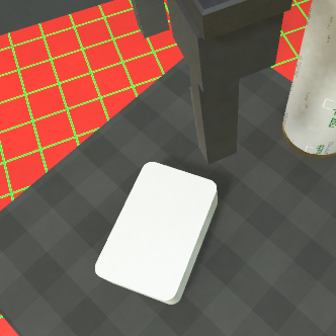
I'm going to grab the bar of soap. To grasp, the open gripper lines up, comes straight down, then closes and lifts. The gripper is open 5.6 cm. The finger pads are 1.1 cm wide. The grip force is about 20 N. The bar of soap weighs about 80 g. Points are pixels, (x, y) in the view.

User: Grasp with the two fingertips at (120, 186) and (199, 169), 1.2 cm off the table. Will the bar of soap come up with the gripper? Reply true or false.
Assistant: false
